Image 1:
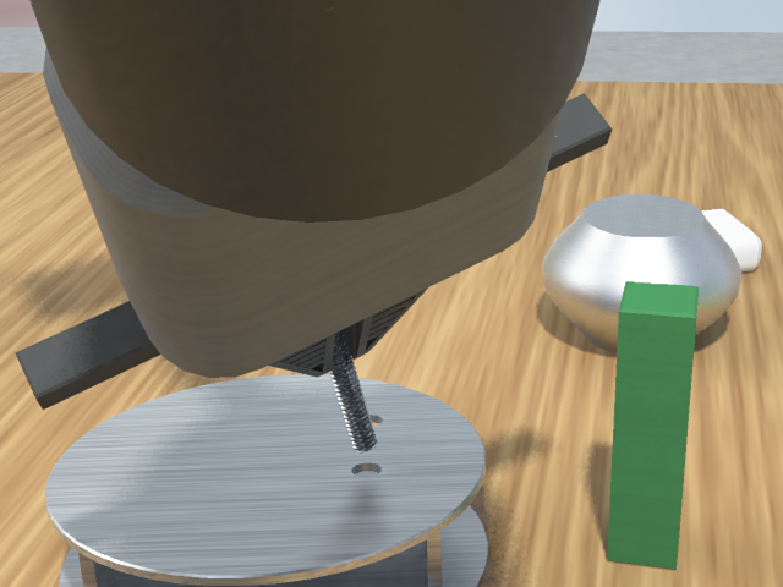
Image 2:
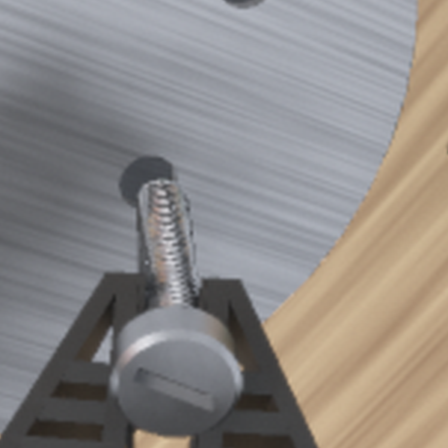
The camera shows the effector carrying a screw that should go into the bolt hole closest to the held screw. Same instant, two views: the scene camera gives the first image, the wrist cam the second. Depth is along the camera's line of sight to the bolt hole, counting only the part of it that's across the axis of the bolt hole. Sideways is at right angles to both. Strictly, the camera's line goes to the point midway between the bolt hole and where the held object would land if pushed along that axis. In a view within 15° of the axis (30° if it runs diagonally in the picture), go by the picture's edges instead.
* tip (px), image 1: (365, 446)
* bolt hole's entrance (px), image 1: (366, 469)
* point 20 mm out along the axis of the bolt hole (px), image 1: (362, 389)
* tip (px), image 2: (162, 201)
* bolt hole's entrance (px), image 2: (148, 182)
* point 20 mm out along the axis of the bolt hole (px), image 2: (194, 262)
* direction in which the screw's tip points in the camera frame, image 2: [0.03, -0.33, 0.94]
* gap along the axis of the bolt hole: 5.8 mm
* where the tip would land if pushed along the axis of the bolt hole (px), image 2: (150, 180)
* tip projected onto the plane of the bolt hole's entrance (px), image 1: (366, 469)
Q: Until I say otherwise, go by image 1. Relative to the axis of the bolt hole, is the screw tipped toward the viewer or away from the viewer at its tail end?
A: toward
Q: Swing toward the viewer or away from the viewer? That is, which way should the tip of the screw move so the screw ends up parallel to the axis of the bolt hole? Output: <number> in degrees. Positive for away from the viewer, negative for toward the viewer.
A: -3.3
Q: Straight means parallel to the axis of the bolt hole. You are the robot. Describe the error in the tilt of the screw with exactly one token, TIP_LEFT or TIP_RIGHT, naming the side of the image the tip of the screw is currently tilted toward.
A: TIP_RIGHT
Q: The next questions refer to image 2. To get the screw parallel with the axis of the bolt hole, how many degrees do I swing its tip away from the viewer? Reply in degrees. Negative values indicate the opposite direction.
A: -7.2
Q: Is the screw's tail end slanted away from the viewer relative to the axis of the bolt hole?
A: no
